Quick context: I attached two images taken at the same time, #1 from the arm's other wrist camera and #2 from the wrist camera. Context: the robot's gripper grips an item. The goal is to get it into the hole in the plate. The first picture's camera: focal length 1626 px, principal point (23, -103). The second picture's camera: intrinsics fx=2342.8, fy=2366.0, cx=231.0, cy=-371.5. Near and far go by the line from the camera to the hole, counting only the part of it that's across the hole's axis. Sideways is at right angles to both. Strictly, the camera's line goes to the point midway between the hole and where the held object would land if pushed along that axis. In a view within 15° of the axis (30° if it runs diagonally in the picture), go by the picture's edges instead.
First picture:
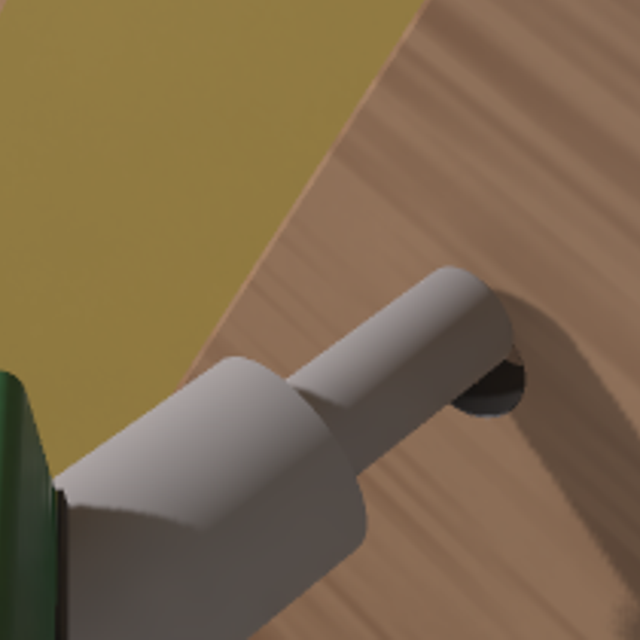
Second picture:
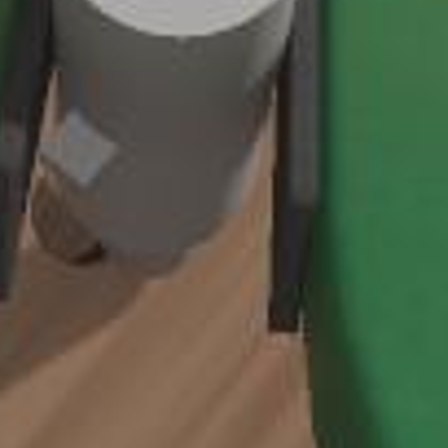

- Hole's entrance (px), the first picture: (471, 364)
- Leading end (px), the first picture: (472, 312)
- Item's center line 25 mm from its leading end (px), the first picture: (102, 593)
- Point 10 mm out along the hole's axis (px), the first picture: (382, 447)
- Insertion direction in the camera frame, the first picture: [0.64, -0.19, 0.74]
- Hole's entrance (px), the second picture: (82, 209)
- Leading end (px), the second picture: (147, 231)
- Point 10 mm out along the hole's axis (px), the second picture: (121, 212)
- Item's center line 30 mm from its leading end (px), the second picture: (170, 32)
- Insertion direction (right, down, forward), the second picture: [-0.26, 0.22, 0.94]
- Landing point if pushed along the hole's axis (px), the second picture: (143, 230)
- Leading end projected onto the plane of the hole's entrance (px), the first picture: (481, 304)
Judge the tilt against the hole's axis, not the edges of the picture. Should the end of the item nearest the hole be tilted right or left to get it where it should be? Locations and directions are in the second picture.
left
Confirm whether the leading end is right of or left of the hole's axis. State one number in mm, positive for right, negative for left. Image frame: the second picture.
3.5
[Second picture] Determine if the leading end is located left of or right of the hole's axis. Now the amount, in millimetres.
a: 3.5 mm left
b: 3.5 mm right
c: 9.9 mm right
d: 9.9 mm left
b
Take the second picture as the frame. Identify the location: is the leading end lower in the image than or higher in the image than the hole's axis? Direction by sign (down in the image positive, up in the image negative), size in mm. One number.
1.1
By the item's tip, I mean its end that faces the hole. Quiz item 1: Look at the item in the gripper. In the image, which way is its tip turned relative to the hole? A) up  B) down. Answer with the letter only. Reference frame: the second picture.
B
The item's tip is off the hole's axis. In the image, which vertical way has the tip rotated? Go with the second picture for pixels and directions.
Down
